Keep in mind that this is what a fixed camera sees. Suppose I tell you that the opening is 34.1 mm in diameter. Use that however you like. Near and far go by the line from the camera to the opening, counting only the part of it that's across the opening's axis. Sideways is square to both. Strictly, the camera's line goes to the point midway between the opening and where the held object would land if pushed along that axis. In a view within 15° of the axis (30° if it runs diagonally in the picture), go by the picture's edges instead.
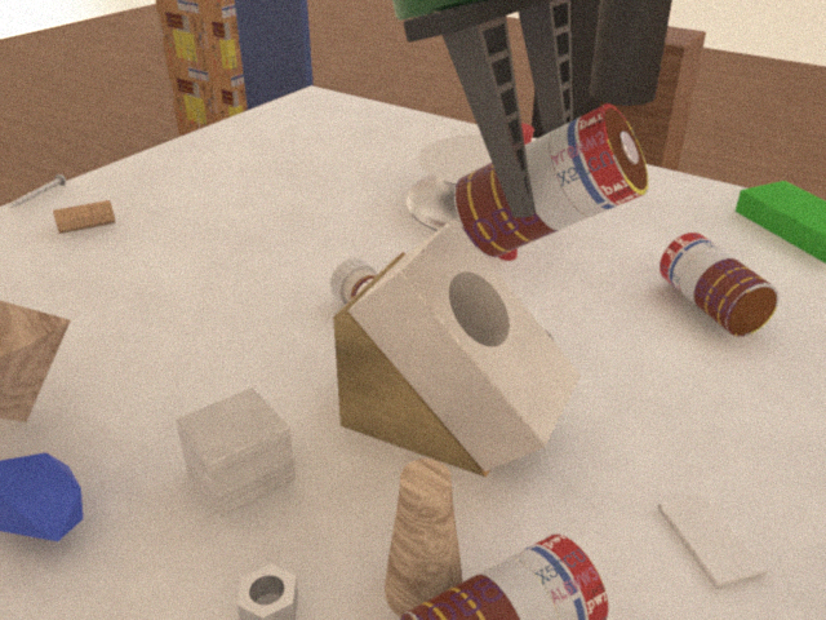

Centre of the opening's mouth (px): (480, 308)
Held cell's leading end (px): (479, 217)
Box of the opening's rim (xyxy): [448, 272, 509, 346]
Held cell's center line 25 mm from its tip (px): (535, 191)
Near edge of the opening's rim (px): (459, 324)
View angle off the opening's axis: 53.3°
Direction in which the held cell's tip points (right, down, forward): [-0.77, 0.30, 0.56]
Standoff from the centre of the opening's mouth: 28.7 mm
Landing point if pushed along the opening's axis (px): (431, 252)
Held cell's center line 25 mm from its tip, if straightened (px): (527, 182)
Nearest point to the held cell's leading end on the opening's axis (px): (530, 277)
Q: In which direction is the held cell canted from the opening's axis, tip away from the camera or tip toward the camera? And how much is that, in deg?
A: 5.6° toward
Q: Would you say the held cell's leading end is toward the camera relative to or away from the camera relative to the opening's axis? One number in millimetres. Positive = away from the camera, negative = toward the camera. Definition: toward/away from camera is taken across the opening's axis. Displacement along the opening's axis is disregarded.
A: -6.2
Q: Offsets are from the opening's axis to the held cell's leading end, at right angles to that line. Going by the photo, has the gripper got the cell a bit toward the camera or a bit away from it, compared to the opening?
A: A bit toward the camera, 6.2 mm.
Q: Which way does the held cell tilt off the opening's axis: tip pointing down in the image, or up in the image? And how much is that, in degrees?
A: 9.7° up
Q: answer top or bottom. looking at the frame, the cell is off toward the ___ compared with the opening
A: top
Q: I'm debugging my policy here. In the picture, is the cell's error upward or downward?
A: Upward
